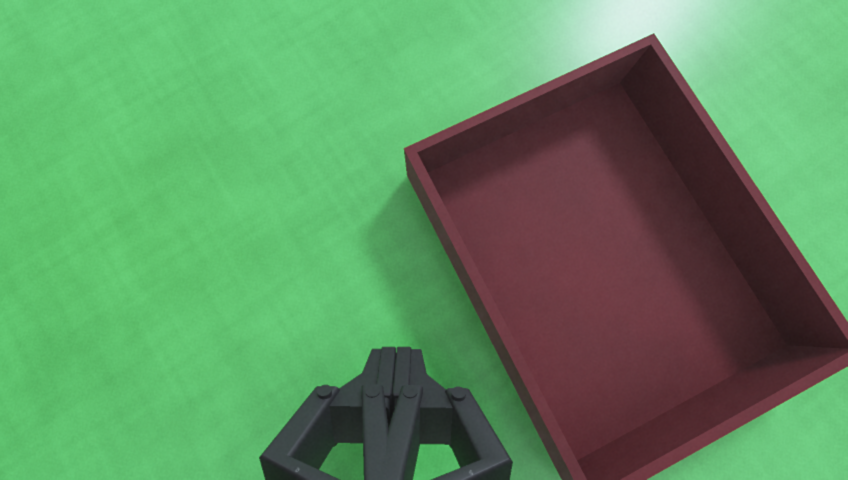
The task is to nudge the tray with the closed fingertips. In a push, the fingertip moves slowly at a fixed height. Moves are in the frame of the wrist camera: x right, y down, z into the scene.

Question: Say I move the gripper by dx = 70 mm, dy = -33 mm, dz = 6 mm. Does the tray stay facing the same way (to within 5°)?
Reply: Yes.

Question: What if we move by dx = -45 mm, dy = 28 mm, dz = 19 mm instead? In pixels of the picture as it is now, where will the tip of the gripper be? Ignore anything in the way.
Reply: (291, 421)

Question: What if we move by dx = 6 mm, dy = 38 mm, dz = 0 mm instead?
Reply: (412, 468)
